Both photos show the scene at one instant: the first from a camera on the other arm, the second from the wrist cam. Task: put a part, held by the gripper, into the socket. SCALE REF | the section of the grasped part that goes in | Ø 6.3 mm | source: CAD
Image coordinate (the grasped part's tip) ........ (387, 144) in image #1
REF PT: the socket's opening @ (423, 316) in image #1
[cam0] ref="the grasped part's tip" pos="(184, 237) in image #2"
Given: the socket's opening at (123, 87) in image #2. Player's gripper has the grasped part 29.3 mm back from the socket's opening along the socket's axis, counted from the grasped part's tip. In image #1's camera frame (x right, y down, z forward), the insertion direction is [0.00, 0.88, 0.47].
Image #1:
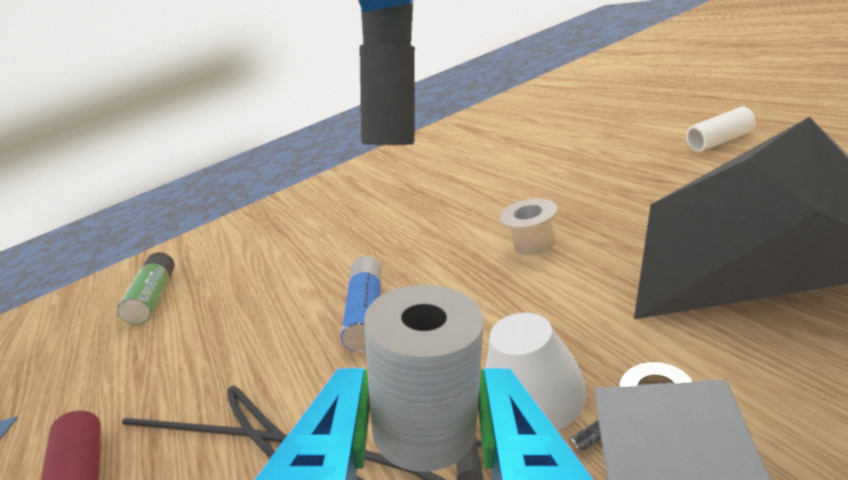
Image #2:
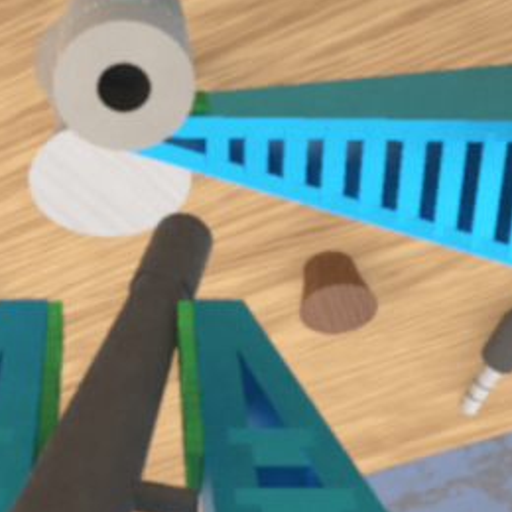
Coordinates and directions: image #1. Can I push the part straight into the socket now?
Not yet. Tilt the part's tail end 15 degrees towards the camera, pivoting on its tip. Move the part 4.4 mm right and 6.1 mm away from the camera. Then guide it straight in.
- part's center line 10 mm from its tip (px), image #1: (387, 53)
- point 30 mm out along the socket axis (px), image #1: (423, 124)
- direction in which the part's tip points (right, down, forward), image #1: [-0.01, 0.98, 0.22]
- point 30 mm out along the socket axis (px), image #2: (123, 206)
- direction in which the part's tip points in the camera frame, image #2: [0.26, -0.38, 0.89]
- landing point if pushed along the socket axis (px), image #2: (172, 116)
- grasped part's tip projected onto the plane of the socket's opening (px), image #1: (394, 342)
